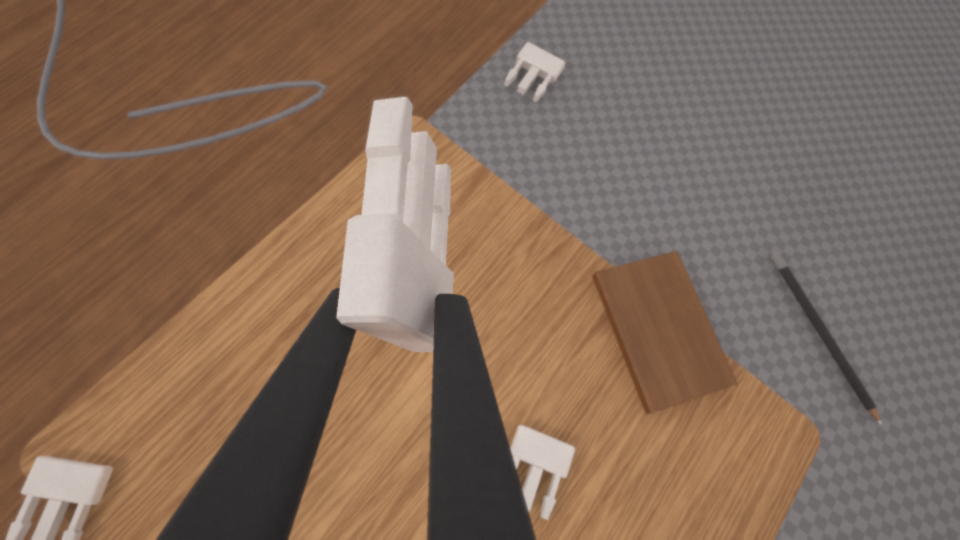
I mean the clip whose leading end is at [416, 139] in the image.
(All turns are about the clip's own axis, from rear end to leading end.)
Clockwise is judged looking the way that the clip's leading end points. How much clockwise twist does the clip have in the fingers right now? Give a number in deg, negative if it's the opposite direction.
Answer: -20
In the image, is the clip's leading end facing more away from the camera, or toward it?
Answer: Away
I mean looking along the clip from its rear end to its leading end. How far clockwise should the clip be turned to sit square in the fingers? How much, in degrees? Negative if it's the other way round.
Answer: 20
